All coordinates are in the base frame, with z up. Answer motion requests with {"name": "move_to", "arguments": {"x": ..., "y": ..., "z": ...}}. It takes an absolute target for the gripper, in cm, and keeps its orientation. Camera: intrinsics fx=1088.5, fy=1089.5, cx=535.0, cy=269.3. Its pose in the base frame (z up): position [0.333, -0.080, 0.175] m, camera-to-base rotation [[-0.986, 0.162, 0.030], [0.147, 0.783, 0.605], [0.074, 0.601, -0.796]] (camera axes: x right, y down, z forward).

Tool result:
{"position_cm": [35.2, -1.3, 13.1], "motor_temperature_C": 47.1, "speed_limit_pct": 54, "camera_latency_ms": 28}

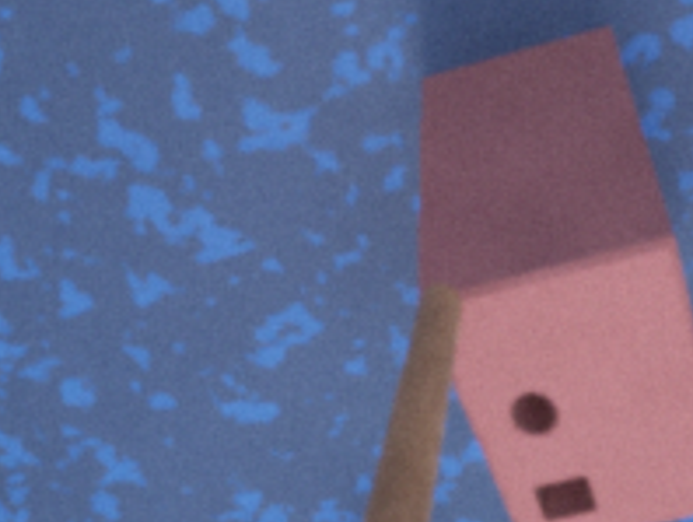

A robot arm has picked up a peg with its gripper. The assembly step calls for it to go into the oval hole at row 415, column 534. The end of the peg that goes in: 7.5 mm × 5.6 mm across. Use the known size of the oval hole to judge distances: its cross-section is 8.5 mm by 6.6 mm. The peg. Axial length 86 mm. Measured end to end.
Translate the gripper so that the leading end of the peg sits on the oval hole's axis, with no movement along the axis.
{"name": "move_to", "arguments": {"x": 34.3, "y": 1.0, "z": 13.1}}
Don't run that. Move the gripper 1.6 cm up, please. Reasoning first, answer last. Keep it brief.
Now at [35.2, -1.3, 13.1]
Move by [0.0, 0.0, 1.6]
x: 35.2 + 0.0 = 35.2
y: -1.3 + 0.0 = -1.3
z: 13.1 + 1.6 = 14.7
Answer: {"name": "move_to", "arguments": {"x": 35.2, "y": -1.3, "z": 14.7}}
